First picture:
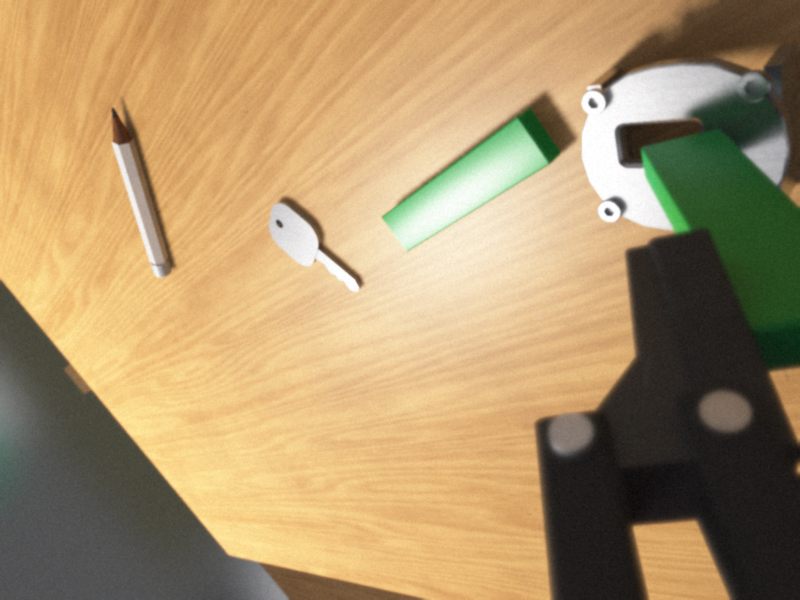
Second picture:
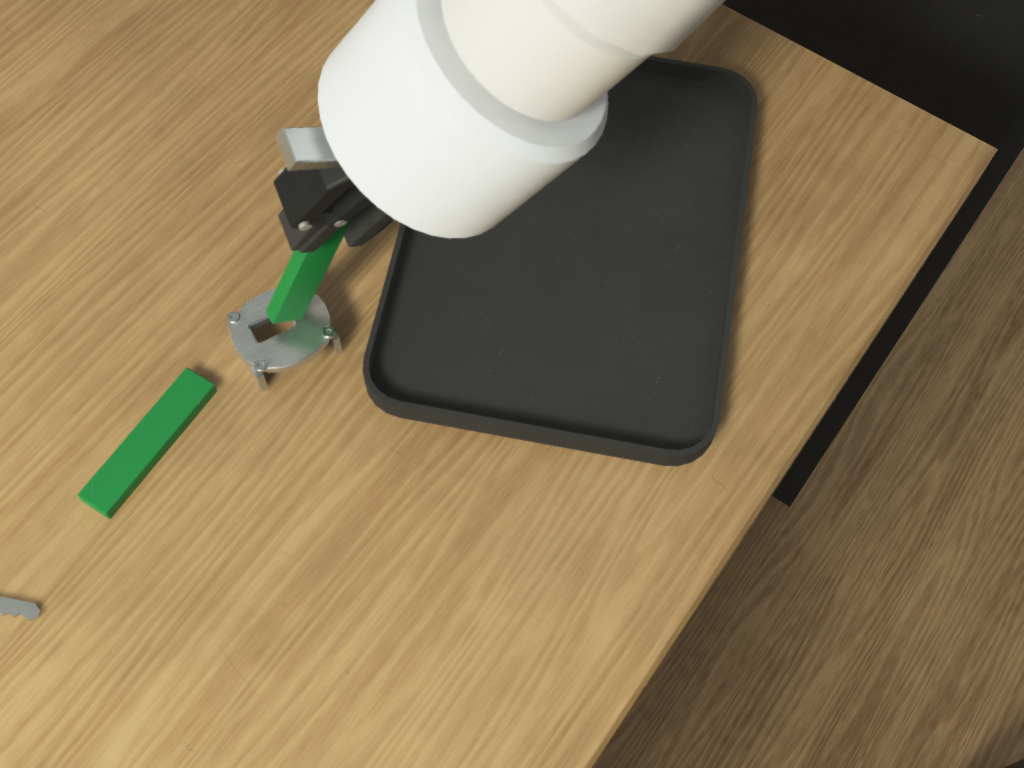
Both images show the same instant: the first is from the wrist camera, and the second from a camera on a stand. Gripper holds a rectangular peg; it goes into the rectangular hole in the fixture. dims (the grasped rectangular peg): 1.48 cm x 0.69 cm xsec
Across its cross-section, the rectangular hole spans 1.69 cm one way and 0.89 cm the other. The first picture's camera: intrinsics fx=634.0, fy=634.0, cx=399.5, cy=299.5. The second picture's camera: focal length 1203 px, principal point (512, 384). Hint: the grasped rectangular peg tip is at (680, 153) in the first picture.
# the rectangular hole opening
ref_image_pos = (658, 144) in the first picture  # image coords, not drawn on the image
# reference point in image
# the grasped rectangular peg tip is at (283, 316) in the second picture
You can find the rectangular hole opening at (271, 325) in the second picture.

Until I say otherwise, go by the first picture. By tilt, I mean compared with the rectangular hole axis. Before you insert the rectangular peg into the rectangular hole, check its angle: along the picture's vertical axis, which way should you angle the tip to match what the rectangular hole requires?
Up

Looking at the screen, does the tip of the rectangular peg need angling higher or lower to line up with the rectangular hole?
Higher

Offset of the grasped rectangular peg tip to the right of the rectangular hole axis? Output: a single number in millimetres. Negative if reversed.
5

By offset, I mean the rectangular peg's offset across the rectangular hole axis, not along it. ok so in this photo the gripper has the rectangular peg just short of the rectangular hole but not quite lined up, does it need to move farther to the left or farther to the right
farther to the left

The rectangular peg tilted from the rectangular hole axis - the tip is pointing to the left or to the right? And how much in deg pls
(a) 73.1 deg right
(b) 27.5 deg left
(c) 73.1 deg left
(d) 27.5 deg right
b
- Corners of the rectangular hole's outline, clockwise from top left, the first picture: (616, 127), (699, 121), (702, 163), (621, 165)
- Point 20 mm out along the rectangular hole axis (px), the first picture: (622, 185)
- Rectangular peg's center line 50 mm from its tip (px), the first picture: (767, 268)
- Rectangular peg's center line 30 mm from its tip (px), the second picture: (308, 265)
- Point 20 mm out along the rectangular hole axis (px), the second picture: (264, 300)
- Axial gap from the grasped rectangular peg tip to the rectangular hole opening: 4 mm
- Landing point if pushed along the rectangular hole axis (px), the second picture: (284, 320)
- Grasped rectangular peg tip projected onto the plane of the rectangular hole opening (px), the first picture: (686, 146)
